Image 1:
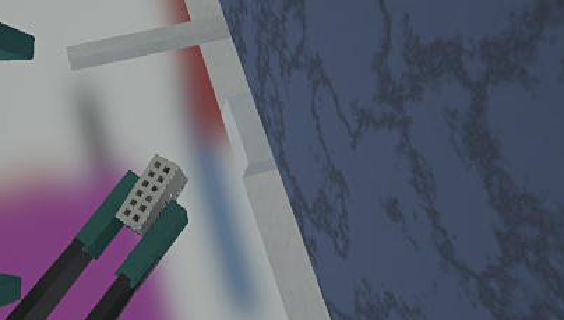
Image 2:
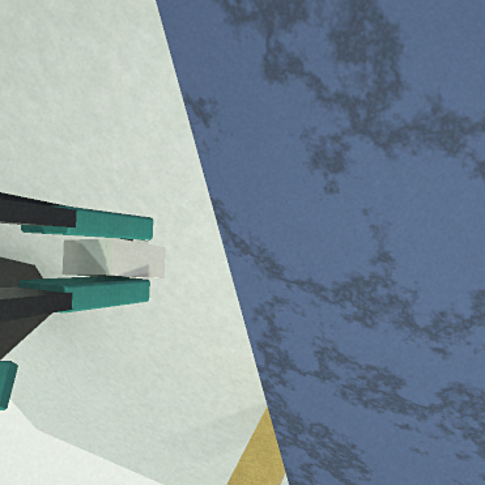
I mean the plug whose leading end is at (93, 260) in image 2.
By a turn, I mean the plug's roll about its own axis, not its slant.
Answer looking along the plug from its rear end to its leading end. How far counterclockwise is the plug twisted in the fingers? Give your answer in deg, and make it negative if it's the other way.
-5

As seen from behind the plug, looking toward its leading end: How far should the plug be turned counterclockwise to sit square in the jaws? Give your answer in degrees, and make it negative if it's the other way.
5

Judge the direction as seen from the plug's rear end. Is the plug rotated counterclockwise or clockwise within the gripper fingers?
Clockwise
